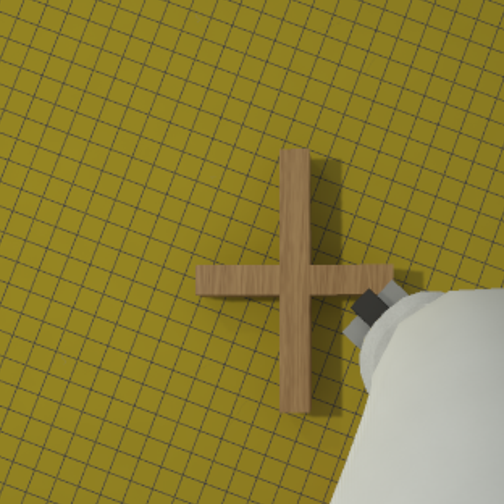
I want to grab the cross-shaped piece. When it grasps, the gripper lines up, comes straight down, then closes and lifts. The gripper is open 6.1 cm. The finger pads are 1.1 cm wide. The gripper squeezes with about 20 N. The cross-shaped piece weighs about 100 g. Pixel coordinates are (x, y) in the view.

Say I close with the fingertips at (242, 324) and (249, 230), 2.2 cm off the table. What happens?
It's held firmly, and lifts cleanly.
